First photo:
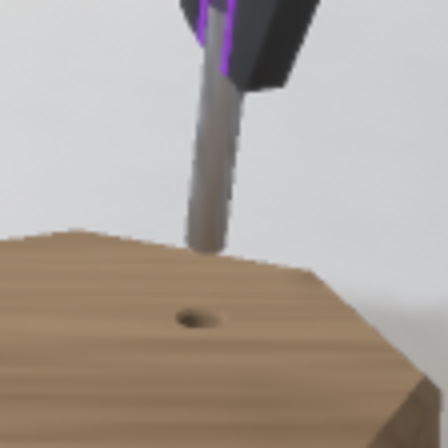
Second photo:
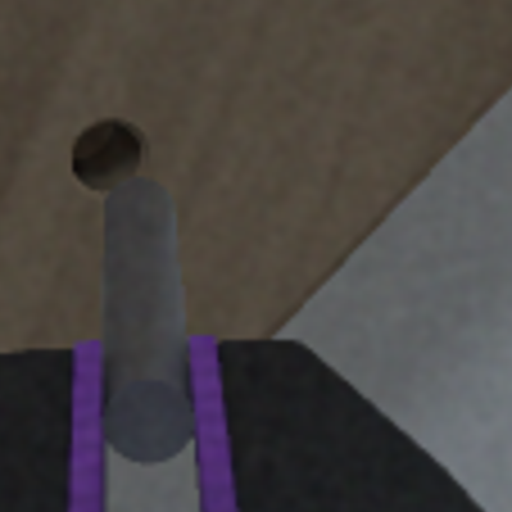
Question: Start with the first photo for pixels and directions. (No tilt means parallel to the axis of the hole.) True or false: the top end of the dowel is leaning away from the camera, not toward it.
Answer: False
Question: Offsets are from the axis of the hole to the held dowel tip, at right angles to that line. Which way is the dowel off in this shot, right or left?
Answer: It's off to the right.
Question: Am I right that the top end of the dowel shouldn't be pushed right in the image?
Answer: Yes
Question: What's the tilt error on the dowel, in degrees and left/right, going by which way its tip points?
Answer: 6° left
